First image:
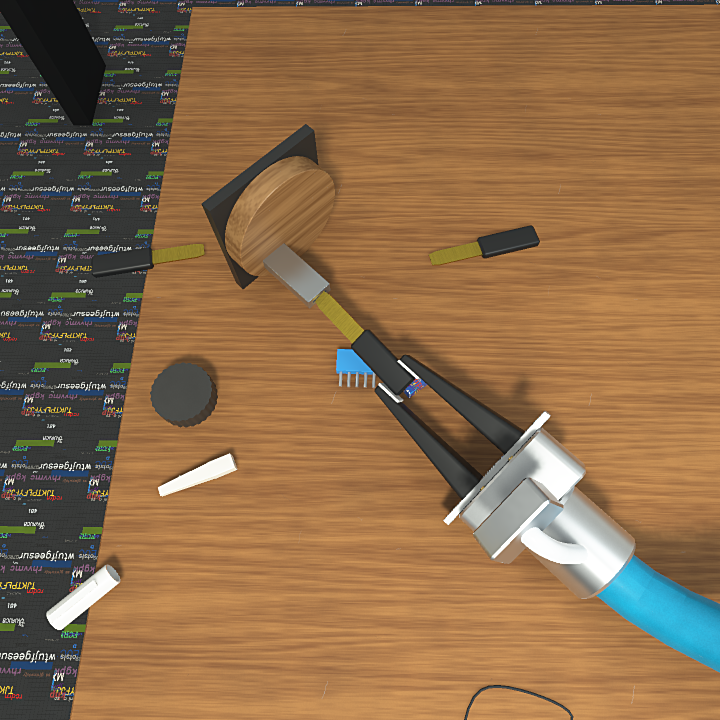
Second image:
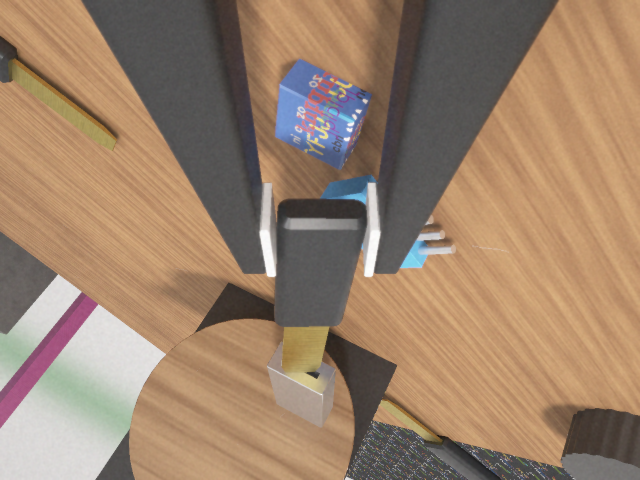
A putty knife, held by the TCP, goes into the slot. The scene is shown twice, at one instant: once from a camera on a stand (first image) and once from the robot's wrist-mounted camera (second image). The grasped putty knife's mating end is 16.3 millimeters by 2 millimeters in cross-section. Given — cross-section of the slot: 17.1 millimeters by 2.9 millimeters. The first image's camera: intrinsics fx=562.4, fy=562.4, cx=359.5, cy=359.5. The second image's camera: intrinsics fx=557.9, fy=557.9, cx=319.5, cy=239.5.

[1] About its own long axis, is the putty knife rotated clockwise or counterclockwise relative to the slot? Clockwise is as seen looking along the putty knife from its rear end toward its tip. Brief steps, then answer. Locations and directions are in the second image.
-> Across its tip, its midline runs from (285, 371) to (314, 370)
Matched to the slot, that would run from (287, 364) to (313, 378)
So it's rolled about 30° counterclockwise
=> counterclockwise

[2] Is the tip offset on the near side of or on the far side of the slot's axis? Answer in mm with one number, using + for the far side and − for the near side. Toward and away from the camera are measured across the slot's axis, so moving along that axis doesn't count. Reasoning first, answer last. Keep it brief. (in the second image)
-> The second image: tip at (300, 371), slot at (301, 367)
The first image: tip at (319, 296), slot at (319, 296)
Let g be the gap along the axis, d the offset away from the second image's camera, and s the offset to the right in the second image
s ≈ -0.7 mm
In the second image it looks -1.6 mm out along the axis: 0.31 g + 0.95 d = -1.6
In the first image it looks -0.1 mm out along the axis: 0.92 g + 0.37 d + 0.11 s = -0.1
Solving: g = 0.8 mm, d = -1.9 mm
=> -1.9

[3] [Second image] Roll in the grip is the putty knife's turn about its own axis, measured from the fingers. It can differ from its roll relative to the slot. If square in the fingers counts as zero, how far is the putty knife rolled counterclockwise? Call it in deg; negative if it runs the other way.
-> 3

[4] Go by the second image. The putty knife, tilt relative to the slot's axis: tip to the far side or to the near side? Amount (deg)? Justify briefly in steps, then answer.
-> Tip at (300, 371)
50 mm back along its center line: (307, 321)
If it were straight, that would be at (295, 327)
The difference has a component of 5.6 px to the far side
At about 2.62 px/mm, that's 5.6 / 2.62 = 2.1 mm
Its rear end leans asin(2.1 / 50) = 2° that way, so its tip points to the near side
=> 2 degrees to the near side

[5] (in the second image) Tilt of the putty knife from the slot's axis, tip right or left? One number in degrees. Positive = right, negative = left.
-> -5

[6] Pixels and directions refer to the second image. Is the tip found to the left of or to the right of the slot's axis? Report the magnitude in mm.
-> 0.7 mm left

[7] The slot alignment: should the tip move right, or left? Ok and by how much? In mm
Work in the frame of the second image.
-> 0.7 mm right
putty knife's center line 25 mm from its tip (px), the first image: (337, 314)
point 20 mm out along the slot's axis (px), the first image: (334, 309)
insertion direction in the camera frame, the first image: [-0.71, -0.65, 0.27]
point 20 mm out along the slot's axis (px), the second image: (299, 351)
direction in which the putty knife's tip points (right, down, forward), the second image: [-0.08, 0.55, 0.83]
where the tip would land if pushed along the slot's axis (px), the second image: (300, 371)
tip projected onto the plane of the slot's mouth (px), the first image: (319, 295)

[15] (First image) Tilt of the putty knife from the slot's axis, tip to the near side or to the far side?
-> near side

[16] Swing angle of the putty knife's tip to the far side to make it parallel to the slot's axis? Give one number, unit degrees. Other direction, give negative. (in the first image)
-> 4
